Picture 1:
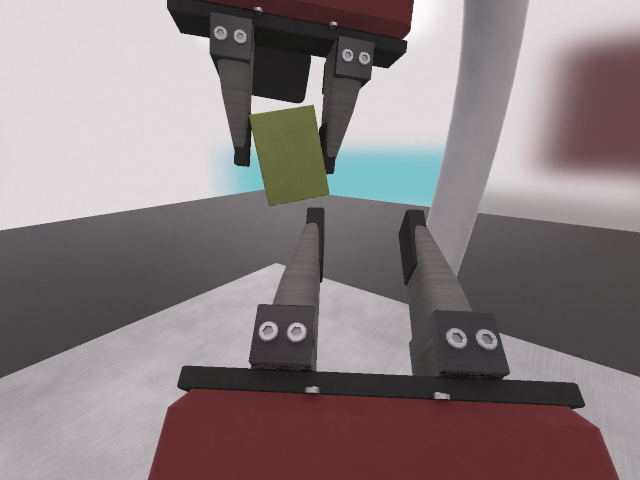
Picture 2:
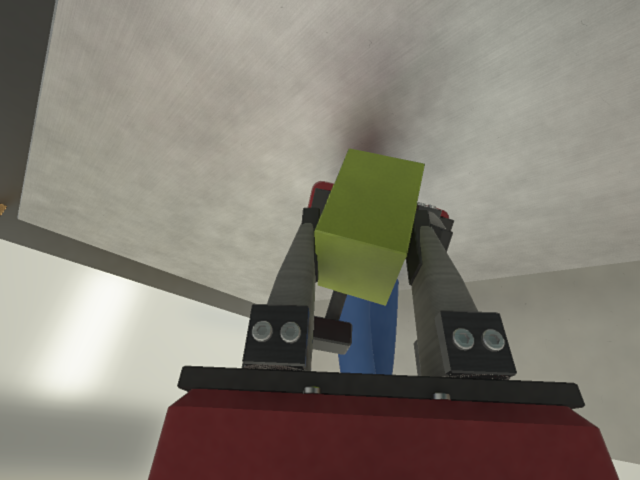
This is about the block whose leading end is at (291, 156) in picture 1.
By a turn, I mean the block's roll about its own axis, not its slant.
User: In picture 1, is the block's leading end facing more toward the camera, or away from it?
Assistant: Toward
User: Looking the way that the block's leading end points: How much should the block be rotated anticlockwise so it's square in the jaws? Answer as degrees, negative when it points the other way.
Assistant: 16
